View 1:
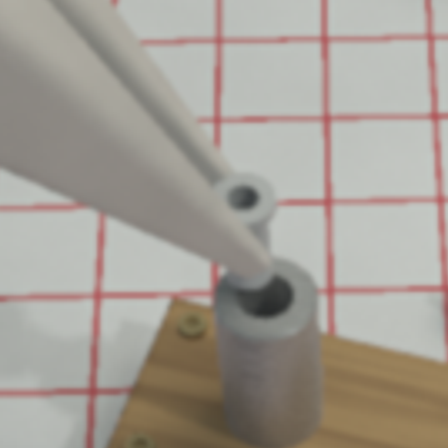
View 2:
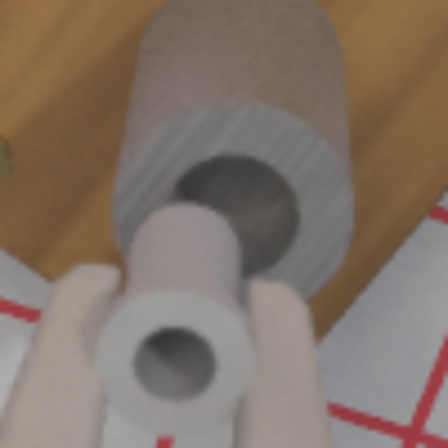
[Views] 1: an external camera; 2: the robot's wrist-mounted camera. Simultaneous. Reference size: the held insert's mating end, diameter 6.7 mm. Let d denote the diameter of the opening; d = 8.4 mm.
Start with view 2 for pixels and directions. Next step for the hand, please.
Move the held insert 2.7 mm to the right and 1.5 mm toward the viewer. Then push it straight in.
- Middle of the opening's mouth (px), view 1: (265, 295)
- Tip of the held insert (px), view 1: (249, 270)
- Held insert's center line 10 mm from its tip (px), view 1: (245, 226)
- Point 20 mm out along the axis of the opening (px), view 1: (258, 206)
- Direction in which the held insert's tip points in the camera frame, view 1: [-0.03, 0.54, 0.84]
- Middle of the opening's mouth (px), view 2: (232, 217)
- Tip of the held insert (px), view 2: (185, 254)
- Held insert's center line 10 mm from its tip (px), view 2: (179, 319)
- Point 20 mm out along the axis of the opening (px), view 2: (225, 350)
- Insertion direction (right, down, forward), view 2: [0.00, -0.40, 0.92]
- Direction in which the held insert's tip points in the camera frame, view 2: [0.00, -0.40, 0.92]
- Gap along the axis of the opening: 3.0 mm
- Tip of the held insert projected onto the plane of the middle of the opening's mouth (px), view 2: (187, 235)
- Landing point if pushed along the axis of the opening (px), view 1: (250, 283)
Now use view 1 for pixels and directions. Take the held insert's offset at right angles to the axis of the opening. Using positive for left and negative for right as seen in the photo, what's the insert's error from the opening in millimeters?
+2.0 mm
